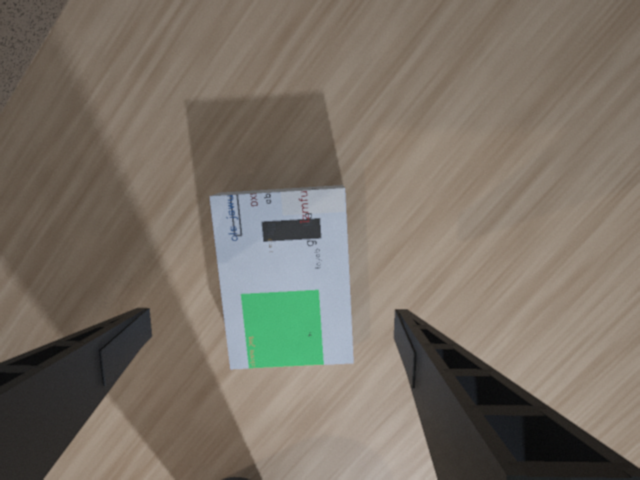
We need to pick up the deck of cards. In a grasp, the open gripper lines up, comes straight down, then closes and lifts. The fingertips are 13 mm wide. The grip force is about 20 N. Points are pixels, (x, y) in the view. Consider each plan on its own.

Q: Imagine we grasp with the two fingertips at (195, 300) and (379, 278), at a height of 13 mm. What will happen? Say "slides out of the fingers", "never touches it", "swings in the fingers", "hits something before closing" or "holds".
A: holds

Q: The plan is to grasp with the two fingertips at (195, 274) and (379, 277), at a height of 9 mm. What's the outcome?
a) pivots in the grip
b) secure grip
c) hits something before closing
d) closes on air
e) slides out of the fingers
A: b

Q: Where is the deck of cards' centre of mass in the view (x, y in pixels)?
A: (286, 277)
